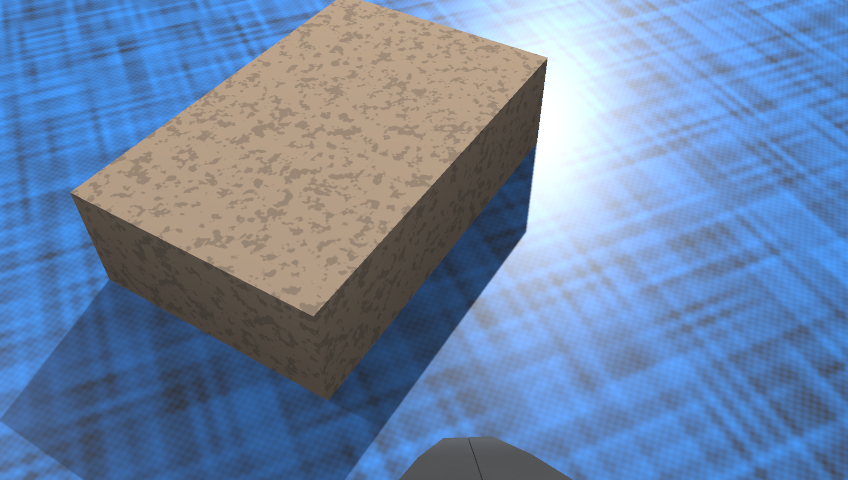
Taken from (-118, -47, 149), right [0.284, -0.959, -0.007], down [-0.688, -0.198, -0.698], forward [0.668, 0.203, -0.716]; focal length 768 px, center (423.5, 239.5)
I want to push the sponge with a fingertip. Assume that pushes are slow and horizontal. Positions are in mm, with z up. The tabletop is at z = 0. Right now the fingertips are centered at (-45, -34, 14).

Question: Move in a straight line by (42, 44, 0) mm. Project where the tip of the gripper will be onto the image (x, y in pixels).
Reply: (332, 259)

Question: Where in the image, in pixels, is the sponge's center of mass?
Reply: (337, 164)

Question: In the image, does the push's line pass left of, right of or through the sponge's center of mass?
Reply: Left of it

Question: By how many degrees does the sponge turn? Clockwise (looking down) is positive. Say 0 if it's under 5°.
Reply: 14

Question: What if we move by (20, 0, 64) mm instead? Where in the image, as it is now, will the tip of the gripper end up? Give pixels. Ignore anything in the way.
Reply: (512, 128)

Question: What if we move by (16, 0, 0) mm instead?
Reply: (487, 390)
